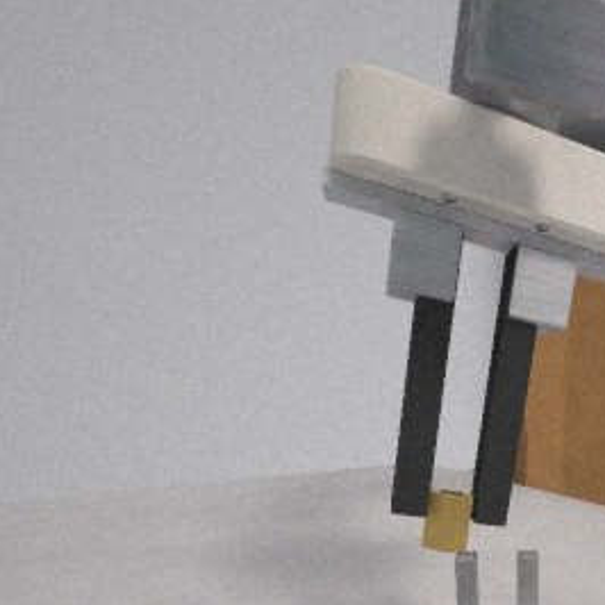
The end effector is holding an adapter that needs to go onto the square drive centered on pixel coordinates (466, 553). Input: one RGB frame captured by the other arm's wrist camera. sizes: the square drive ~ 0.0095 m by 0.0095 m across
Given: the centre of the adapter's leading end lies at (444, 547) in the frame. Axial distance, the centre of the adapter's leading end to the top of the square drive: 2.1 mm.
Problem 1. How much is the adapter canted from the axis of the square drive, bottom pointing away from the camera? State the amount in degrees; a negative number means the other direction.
-4
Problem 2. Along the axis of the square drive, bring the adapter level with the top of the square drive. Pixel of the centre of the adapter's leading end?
(444, 551)
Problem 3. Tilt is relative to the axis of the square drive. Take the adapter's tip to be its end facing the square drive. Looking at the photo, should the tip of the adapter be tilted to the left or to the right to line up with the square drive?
To the right.
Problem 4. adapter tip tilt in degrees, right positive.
-10
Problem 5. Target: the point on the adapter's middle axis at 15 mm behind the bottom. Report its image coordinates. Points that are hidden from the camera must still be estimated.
(448, 513)
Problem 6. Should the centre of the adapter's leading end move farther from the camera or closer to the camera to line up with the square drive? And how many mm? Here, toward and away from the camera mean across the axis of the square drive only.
Unclear from this view: probably between 11 mm closer and 3 mm farther. I'd look again from closer, or from another side.
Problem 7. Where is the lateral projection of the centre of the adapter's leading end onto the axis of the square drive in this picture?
(466, 548)
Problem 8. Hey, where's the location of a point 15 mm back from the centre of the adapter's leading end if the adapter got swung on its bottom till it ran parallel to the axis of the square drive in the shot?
(442, 513)
